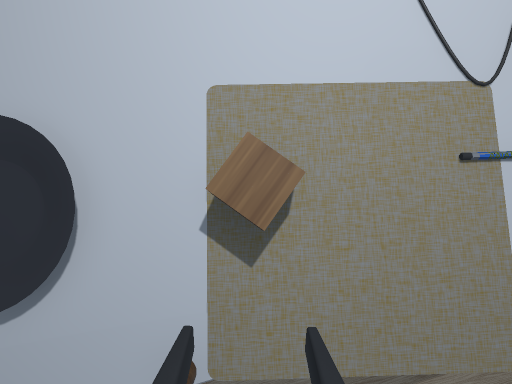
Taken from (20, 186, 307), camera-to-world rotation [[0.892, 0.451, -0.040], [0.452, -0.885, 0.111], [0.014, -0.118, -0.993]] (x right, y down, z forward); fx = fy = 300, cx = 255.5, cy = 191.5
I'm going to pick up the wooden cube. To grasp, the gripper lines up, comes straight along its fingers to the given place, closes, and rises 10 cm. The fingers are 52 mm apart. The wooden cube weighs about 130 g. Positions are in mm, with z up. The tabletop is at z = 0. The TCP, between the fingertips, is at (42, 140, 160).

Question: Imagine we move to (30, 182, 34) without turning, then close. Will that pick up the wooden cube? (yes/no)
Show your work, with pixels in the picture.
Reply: Open fingertips: (230, 236) and (288, 236)
Their height above the table: 34 mm
Way in: clear.
The fingers overlap it by 3 mm from their tips.
They only catch its edge, so the first finger pushes it aside.
Answer: no

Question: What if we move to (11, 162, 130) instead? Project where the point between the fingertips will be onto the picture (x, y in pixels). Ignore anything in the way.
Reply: (219, 258)

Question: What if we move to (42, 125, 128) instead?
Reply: (238, 342)

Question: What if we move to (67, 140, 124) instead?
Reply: (287, 334)

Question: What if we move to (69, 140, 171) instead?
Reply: (305, 376)

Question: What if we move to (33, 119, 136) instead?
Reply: (217, 349)

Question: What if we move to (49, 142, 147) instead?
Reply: (263, 331)
